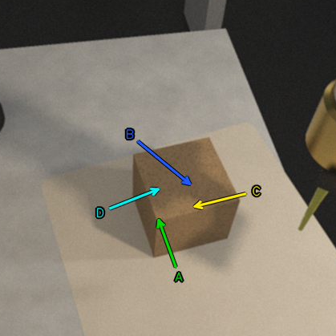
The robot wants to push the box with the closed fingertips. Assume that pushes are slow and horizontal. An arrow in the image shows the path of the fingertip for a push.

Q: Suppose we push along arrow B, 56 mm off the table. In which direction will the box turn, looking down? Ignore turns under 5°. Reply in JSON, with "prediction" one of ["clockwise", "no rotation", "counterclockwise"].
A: {"prediction": "clockwise"}
